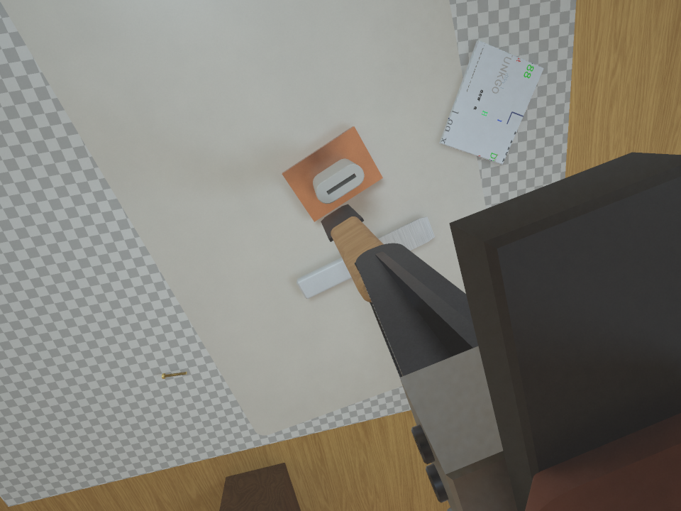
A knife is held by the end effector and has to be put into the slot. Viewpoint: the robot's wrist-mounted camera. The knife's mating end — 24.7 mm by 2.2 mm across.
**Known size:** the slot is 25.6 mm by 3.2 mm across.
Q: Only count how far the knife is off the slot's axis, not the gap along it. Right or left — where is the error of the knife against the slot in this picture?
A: Left
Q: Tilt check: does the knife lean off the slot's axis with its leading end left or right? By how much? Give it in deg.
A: 1° left
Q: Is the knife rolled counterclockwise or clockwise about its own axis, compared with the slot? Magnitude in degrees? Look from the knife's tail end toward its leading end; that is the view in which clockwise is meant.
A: 0°
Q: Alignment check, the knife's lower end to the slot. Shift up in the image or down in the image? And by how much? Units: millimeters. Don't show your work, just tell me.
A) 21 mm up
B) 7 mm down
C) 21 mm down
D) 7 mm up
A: A
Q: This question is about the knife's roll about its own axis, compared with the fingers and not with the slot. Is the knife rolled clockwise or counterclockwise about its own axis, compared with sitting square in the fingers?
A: counterclockwise
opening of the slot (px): [341, 184]
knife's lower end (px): [333, 212]
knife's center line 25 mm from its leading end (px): [338, 218]
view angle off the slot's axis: 11°
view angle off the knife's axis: 12°
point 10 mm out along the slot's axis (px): [343, 186]
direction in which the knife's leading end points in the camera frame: [-0.16, -0.30, 0.94]
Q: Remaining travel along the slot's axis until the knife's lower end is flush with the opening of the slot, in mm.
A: Unclear from nearly end-on: about 0 to 8 mm. A look from the side would settle it.
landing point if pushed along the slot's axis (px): [333, 211]
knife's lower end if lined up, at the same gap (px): [341, 184]
